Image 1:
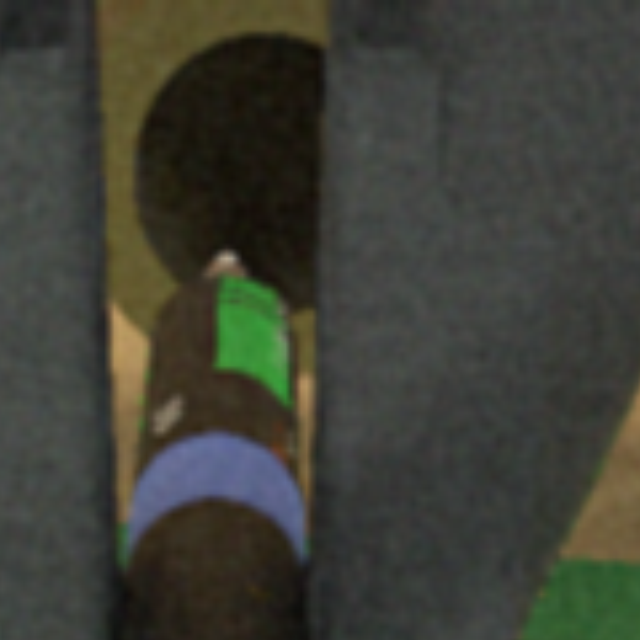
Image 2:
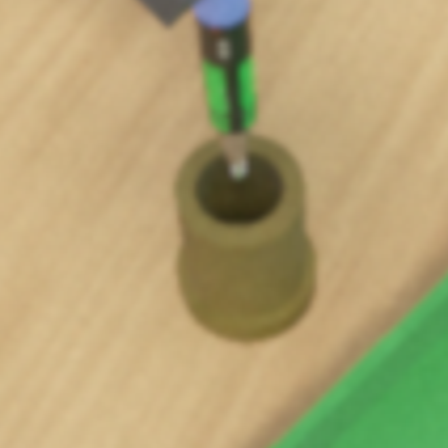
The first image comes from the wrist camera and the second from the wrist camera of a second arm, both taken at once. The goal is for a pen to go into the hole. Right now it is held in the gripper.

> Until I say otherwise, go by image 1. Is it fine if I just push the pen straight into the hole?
Yes. It's lined up and straight, so guide it straight in.
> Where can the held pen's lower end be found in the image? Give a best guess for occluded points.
(225, 261)
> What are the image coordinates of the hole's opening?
(263, 179)
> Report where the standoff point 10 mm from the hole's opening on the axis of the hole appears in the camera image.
(265, 222)
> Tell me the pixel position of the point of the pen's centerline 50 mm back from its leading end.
(214, 575)
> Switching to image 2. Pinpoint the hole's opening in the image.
(239, 187)
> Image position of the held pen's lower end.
(238, 176)
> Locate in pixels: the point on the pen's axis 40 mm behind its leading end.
(223, 20)
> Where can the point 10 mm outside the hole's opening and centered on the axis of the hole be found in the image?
(236, 155)
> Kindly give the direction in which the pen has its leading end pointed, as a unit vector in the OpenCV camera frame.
[0.13, 0.57, 0.81]
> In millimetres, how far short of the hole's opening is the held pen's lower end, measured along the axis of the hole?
9 mm
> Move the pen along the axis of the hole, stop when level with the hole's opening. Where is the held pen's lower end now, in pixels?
(241, 203)
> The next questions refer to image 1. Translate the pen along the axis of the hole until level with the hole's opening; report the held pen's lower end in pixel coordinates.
(225, 222)
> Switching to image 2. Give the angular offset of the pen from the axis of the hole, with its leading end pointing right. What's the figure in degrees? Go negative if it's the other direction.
0
